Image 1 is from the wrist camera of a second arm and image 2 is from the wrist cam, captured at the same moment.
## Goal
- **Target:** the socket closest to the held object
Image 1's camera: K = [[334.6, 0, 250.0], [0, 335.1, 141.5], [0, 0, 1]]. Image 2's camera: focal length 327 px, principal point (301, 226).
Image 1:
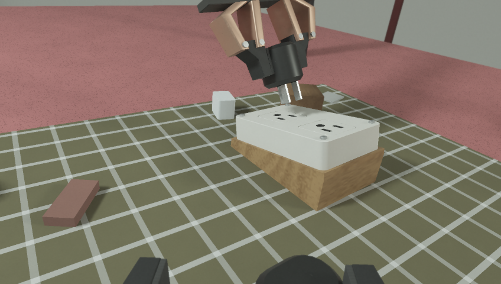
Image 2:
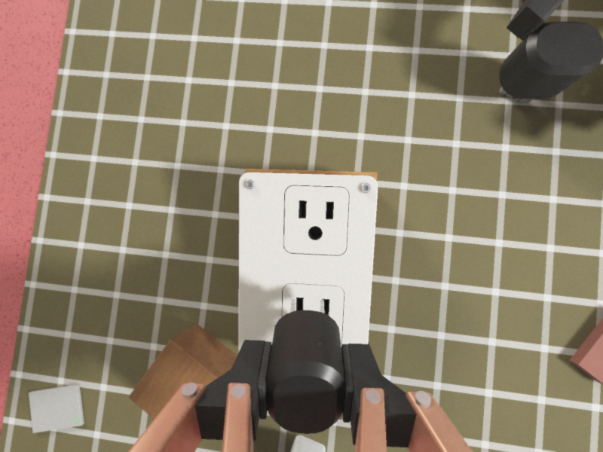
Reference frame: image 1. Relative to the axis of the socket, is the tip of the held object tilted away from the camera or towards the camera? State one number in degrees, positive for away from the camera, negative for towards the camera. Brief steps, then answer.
If it were straight, the held object would be seen about 78° from end-on
It's seen about 88° from end-on
Its tail end leans 88 - 78 = 10° away from the camera, so its tip points towards the camera
Answer: -10

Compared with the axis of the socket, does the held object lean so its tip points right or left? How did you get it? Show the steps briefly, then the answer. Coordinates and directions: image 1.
Tip at (289, 102)
30 mm back along its center line: (279, 66)
If it were straight, that would be at (288, 64)
The difference has a component of 9.2 px left
At about 1.27 px/mm, that's 9.2 / 1.27 = 7.2 mm
Its tail end leans asin(7.2 / 30) = 14° that way, so its tip points right
Answer: right

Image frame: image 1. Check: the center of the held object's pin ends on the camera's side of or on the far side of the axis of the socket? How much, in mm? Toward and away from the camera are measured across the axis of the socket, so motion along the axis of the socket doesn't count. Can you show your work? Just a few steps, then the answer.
Image 1: tip at (289, 102), socket at (282, 116)
Image 2: tip at (307, 313), socket at (312, 316)
Let g be the gap along the axis, d the offset away from image 1's camera, and s the offset to the right in image 1
s ≈ 5.8 mm
In image 1 it looks 10.8 mm out along the axis: 0.97 g + 0.25 d = 10.8
In image 2 it looks -2.4 mm across the axis (right is positive): -0.62 d - 0.78 s = -2.4
Solving: g = 12.0 mm, d = -3.4 mm
Answer: 3.4 mm to the camera's side
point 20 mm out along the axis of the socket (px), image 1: (281, 92)
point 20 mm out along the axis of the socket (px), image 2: (309, 335)
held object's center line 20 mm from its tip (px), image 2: (306, 347)
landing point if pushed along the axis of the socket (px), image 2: (308, 303)
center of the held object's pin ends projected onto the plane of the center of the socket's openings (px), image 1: (289, 117)

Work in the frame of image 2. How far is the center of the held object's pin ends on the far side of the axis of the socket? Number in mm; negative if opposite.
-6.3

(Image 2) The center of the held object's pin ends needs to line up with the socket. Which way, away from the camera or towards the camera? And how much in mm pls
6.3 mm away

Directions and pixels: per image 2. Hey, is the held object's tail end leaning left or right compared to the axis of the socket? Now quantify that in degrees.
5 degrees right

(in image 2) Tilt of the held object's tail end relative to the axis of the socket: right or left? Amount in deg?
5 degrees right
